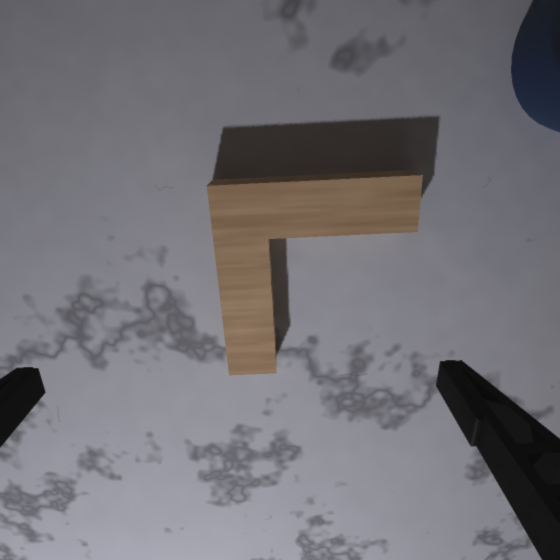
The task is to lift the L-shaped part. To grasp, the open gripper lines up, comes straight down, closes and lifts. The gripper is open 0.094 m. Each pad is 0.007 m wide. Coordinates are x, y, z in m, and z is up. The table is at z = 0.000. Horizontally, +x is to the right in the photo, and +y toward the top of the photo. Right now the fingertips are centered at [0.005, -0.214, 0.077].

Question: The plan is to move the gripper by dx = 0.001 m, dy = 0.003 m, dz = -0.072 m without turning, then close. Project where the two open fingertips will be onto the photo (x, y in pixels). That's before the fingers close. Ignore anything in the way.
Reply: [140, 261] and [374, 257]

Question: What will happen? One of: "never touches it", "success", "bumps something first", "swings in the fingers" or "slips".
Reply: success

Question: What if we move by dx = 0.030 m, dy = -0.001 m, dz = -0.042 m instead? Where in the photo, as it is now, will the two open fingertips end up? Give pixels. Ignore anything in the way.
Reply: [199, 305] and [479, 300]

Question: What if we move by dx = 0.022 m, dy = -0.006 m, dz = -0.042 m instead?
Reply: [177, 318] and [453, 313]

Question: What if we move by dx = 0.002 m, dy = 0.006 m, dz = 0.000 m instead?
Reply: [45, 359] and [449, 352]
